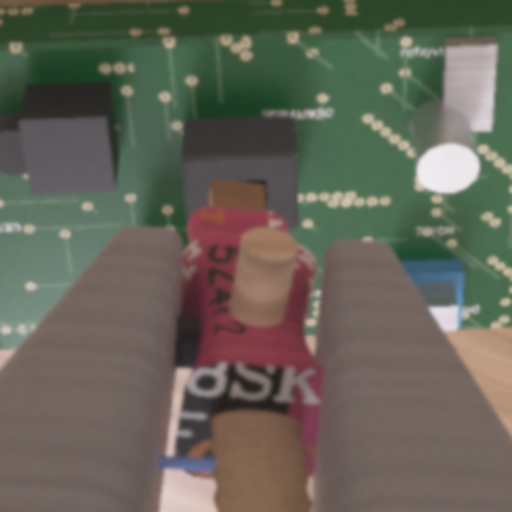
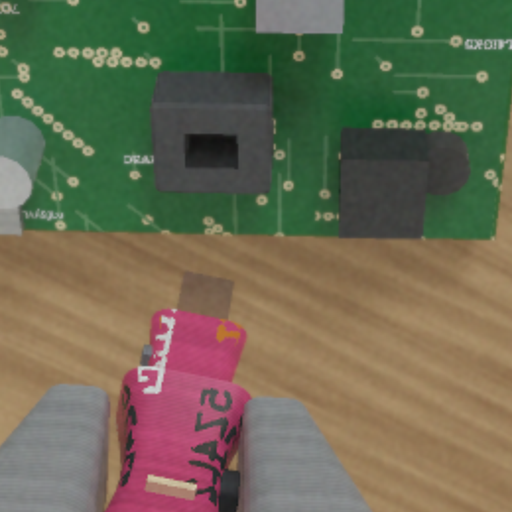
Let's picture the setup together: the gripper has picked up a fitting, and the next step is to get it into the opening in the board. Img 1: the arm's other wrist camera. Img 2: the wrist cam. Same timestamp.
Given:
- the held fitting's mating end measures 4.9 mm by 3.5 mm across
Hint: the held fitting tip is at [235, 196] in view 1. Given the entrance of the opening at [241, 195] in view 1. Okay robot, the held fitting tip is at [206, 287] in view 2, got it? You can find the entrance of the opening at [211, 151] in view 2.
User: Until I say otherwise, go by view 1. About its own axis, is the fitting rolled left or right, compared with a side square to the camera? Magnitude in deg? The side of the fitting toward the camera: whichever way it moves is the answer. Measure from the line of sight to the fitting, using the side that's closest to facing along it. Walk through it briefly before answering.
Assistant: Across its tip, its midline runs from [209, 194] to [260, 199]
Square to the camera, that would run from [209, 199] to [260, 194]
So it's rolled about 13° right
Answer: 13 deg right
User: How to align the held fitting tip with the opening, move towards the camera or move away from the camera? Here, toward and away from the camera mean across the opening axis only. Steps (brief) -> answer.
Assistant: View 1: tip at [235, 196], opening at [241, 195]
View 2: tip at [206, 287], opening at [211, 151]
Let g be the gap along the axis, d the offset away from view 1's camera, and s the offset to the right in view 1
s ≈ -0.6 mm
In view 1 it looks 0.1 mm out along the axis: 0.64 g + 0.77 d = 0.1
In view 2 it looks 13.1 mm out along the axis: 0.53 g - 0.84 d + 0.08 s = 13.1
Solving: g = 10.8 mm, d = -8.8 mm
Answer: Away
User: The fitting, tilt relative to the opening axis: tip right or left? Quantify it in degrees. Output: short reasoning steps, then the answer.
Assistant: Tip at [235, 196]
30 mm back along its center line: [254, 402]
If it were straight, that would be at [232, 442]
The difference has a component of 20.8 px right
At about 13.02 px/mm, that's 20.8 / 13.02 = 1.6 mm
Its back end leans asin(1.6 / 30) = 3° that way, so its tip points left
Answer: 3 deg left
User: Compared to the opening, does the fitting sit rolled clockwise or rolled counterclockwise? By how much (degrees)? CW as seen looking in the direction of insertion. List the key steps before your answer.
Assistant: Across its tip, its midline runs from [209, 194] to [260, 199]
Matched to the opening, that would run from [209, 198] to [260, 194]
So it's rolled about 12° clockwise
Answer: 12 deg clockwise
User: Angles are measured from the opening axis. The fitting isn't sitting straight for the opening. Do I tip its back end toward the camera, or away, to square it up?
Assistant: Away
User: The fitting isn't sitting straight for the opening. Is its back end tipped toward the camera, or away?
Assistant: Toward
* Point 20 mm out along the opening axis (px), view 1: [240, 332]
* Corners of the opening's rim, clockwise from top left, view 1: [214, 182], [266, 179], [267, 209], [216, 211]
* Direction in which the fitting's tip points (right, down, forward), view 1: [-0.12, -0.47, 0.87]
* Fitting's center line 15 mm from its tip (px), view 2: [184, 406]
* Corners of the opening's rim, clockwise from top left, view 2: [183, 133], [237, 134], [238, 168], [185, 167]
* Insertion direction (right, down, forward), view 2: [0.04, -0.60, 0.80]
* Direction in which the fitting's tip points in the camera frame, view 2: [0.10, -0.70, 0.70]
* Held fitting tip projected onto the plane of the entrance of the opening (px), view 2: [214, 224]
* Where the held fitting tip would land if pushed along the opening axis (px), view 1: [235, 128]
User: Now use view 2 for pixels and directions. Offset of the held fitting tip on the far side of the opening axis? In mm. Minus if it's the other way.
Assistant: +8.7
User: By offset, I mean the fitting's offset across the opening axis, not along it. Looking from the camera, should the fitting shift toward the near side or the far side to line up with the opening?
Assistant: Near side
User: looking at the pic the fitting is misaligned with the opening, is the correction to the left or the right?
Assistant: to the left
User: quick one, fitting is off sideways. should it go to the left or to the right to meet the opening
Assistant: to the left
